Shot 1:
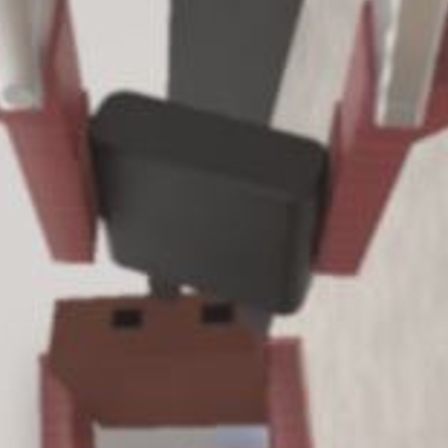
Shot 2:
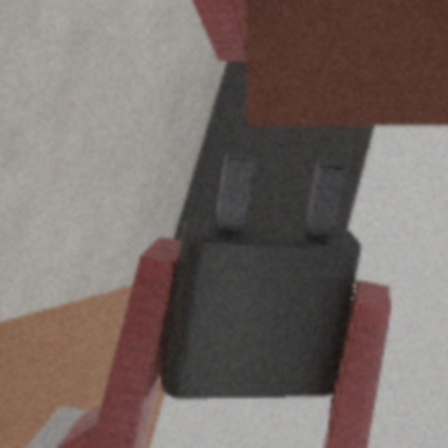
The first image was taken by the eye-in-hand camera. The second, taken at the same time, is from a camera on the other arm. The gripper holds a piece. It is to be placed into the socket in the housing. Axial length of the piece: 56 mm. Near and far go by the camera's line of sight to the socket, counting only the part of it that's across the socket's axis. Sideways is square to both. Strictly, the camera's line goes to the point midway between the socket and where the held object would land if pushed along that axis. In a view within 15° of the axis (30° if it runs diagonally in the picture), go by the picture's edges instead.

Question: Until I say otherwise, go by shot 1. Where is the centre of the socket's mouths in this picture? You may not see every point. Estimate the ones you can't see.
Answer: (172, 315)
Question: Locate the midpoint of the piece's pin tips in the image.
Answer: (211, 309)
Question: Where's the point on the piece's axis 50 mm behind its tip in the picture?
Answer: (206, 163)
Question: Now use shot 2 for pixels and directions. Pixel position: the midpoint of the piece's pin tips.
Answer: (286, 160)
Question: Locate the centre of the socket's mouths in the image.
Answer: (335, 121)
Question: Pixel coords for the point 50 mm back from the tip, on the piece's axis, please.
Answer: (253, 358)
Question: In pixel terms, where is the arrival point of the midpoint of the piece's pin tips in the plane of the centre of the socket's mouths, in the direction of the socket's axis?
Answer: (286, 122)
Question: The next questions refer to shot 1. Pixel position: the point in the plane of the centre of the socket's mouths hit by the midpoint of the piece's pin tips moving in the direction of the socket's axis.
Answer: (218, 326)
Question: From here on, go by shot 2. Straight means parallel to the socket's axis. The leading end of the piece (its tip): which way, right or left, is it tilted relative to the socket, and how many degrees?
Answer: Right, 9°
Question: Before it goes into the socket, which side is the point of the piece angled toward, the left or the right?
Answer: It's angled toward the right.
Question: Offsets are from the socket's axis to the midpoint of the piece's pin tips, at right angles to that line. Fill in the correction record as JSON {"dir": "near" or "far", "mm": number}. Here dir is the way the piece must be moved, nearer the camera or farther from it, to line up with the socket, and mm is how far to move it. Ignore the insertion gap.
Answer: {"dir": "far", "mm": 2.7}
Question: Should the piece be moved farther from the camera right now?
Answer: Yes
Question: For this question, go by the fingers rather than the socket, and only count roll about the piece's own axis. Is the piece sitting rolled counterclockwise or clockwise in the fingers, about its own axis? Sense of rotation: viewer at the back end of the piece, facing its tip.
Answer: clockwise
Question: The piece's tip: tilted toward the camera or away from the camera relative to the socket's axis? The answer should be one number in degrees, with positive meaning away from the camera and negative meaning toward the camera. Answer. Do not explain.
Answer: -6
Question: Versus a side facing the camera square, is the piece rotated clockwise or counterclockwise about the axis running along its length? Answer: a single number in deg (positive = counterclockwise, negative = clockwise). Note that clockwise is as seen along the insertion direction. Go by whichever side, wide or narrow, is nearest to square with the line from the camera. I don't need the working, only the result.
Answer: -14
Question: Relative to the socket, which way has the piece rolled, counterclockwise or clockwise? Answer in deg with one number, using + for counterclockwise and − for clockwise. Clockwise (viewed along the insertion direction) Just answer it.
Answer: -18
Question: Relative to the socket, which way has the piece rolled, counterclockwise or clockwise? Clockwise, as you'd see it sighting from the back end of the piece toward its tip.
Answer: clockwise
